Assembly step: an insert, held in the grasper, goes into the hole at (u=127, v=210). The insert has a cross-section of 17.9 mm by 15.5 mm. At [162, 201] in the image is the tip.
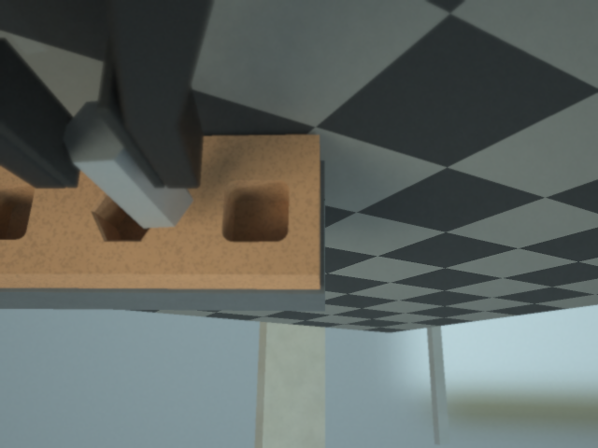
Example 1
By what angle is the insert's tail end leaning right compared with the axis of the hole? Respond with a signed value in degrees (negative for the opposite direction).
-4
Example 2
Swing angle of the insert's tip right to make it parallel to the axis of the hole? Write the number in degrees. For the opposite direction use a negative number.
-4
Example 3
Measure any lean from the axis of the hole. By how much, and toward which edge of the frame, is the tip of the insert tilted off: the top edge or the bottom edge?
5° toward the bottom edge
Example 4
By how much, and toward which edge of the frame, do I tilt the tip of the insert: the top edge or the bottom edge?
5° toward the top edge
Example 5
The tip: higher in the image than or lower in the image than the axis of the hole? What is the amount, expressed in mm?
1 mm lower
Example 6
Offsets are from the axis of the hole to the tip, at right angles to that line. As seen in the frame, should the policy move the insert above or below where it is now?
Above
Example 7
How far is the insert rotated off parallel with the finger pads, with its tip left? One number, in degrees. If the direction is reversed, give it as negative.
-7
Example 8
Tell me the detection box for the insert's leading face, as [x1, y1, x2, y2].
[133, 176, 191, 227]
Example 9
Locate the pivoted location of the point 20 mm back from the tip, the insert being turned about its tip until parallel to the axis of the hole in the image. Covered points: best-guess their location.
[135, 171]
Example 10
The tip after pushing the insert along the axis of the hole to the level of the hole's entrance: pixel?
[173, 214]
